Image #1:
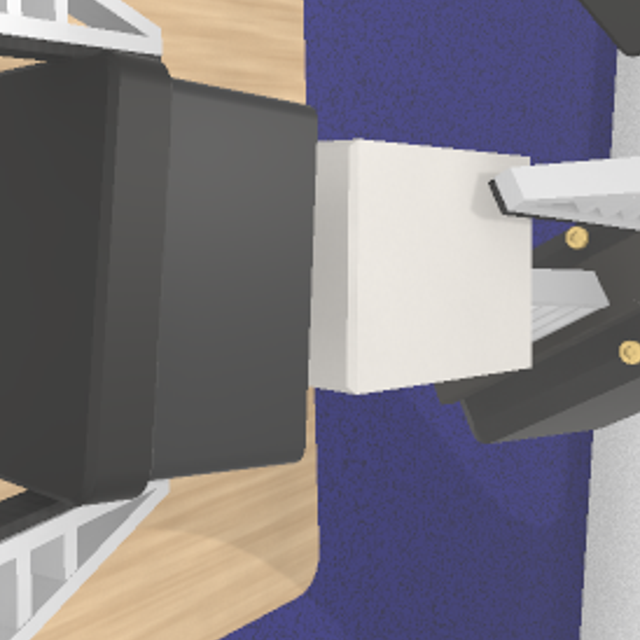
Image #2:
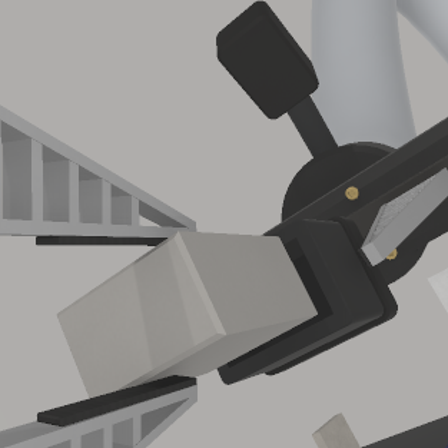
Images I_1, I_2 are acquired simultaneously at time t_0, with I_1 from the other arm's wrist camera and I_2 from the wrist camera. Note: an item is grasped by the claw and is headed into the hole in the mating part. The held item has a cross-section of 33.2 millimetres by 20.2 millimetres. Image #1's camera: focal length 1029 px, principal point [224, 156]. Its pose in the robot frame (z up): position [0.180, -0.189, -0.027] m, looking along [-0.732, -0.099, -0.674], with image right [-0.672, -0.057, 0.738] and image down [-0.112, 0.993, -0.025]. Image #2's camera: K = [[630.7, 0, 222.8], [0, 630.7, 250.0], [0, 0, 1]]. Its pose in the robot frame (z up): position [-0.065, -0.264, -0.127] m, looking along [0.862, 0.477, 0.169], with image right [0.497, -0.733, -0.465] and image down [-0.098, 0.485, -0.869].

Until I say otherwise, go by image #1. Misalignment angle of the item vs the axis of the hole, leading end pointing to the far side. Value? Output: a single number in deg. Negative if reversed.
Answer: -1
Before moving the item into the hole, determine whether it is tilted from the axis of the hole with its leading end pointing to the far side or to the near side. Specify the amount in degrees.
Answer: near side, 1 degree
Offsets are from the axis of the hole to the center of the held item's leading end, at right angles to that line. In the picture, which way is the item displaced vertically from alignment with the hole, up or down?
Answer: Up
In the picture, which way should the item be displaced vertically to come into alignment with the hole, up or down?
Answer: Down
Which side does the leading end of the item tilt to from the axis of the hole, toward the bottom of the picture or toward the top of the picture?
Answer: down
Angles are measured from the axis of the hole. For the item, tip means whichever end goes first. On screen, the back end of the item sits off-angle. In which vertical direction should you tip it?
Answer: Down
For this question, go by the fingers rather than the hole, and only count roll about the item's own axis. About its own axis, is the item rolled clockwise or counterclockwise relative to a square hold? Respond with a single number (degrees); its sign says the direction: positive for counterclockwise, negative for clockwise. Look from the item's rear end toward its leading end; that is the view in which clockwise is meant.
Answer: 29
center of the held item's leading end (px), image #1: [296, 262]
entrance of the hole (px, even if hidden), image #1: [230, 276]
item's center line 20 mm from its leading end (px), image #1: [388, 261]
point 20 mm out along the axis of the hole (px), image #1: [336, 281]
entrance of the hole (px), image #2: [261, 304]
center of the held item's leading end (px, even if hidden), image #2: [244, 306]
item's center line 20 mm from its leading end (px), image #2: [200, 313]
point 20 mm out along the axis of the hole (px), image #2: [219, 311]
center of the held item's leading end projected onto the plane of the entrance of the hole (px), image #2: [268, 302]
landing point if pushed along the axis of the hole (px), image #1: [229, 259]
